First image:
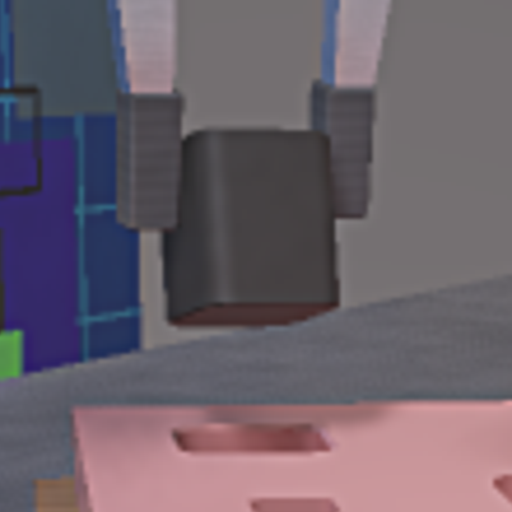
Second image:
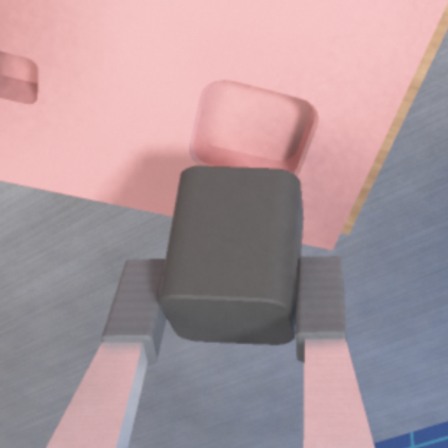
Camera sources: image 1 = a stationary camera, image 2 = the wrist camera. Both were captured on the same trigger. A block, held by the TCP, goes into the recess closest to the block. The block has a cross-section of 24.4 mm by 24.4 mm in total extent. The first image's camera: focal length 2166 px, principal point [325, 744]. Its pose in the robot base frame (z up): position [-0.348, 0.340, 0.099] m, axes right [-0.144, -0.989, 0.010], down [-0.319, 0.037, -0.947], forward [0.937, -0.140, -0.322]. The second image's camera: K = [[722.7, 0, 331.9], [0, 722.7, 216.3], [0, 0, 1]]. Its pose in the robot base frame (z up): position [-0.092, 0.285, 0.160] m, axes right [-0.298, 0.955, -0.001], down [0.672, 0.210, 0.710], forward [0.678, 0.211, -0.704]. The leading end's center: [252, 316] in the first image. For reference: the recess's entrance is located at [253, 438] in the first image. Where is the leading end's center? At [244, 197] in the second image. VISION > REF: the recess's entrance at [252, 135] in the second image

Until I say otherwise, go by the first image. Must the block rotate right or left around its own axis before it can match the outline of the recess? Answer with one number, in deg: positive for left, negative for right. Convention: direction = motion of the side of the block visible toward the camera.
17
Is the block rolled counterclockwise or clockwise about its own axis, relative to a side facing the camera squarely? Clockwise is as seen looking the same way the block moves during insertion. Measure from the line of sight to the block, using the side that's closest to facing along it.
Counterclockwise
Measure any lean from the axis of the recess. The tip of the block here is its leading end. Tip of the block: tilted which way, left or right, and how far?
4° to the right
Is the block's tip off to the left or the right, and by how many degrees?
The right, 4°
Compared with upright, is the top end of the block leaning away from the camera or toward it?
away
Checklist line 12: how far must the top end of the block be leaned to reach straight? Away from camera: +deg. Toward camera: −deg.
-16°
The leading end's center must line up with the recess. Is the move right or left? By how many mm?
0.0 mm
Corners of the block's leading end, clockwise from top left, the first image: [161, 327], [214, 305], [346, 305], [288, 326]
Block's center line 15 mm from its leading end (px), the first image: [246, 225]
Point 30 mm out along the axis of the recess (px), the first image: [252, 257]
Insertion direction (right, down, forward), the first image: [-0.01, 0.95, 0.32]
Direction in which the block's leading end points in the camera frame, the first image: [0.07, 1.00, 0.06]
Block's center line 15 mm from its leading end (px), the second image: [237, 261]
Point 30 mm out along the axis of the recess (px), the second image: [240, 229]
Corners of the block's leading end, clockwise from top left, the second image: [179, 164], [297, 169], [302, 225], [198, 221]
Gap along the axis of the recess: 20.4 mm
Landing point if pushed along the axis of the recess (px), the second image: [252, 136]
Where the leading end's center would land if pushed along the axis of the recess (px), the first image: [252, 438]
